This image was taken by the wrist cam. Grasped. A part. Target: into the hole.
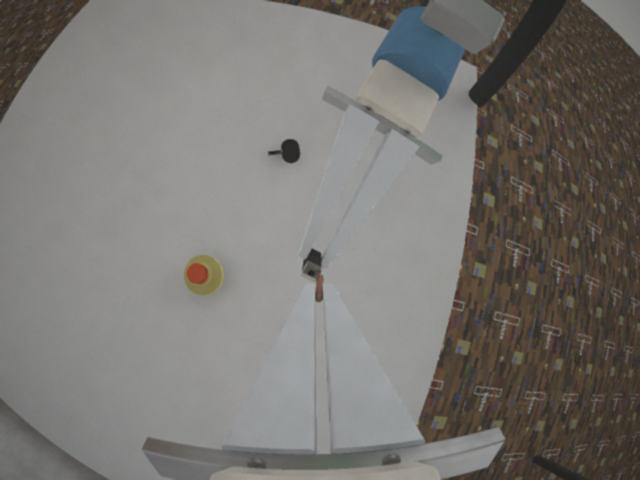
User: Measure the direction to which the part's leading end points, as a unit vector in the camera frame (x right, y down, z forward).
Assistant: [0.04, -0.27, 0.96]
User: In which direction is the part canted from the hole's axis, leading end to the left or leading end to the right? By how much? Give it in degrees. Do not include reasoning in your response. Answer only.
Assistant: right, 2°
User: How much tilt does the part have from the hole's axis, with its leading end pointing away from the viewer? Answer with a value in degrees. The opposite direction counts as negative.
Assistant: 1
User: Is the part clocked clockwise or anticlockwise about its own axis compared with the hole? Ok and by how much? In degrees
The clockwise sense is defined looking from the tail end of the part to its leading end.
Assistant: Can't tell exactly from this view: somewhere between 20° clockwise and 16° anticlockwise. I'd look again from closer, or from another side.
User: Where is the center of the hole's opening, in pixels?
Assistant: [311, 273]
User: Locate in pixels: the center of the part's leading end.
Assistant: [320, 277]
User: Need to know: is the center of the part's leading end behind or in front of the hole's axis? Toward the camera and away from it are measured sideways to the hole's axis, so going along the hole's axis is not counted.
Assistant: behind
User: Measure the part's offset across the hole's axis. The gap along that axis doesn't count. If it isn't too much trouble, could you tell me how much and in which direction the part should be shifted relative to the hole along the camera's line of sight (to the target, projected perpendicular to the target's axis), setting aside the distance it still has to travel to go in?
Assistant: 2.1 mm toward the camera
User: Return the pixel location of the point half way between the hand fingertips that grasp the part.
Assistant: [318, 289]
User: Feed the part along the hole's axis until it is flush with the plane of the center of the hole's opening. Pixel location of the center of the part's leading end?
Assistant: [320, 277]
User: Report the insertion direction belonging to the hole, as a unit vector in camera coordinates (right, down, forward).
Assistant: [0.01, -0.29, 0.96]
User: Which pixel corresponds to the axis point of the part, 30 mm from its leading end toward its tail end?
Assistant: [318, 298]
